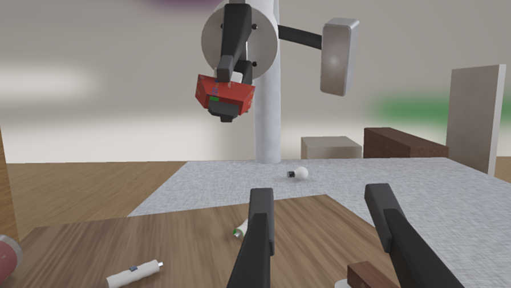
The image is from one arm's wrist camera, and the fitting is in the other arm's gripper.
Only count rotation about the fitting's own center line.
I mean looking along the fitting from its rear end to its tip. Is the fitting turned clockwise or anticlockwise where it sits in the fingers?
Anticlockwise
